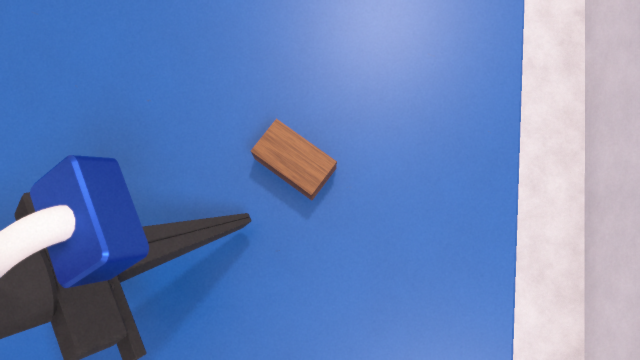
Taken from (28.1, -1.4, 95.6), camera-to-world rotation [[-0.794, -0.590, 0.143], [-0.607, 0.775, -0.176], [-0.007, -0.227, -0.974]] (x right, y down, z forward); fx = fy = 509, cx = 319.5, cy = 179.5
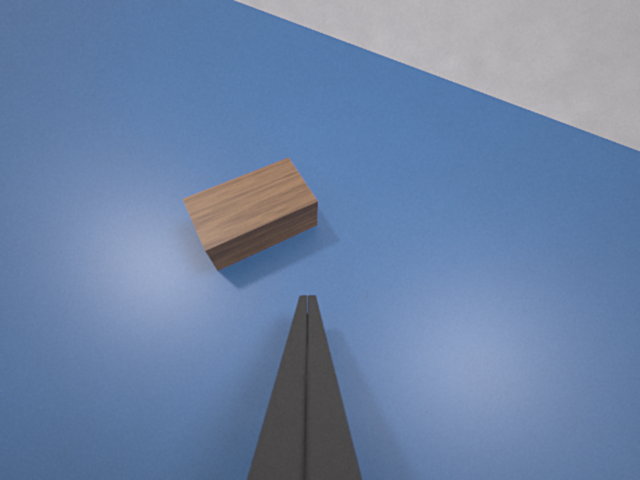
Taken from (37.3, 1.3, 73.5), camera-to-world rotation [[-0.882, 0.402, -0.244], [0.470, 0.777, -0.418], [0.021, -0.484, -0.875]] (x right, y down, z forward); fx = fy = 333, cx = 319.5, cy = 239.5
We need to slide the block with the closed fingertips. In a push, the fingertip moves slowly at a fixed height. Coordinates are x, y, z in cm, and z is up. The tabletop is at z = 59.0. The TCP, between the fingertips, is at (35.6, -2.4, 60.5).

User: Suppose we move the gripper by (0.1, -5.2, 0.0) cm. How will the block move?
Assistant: It slides along with almost no turn.

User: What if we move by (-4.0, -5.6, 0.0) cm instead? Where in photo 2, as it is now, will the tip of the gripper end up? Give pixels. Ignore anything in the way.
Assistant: (327, 174)

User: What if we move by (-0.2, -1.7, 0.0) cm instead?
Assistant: (293, 270)
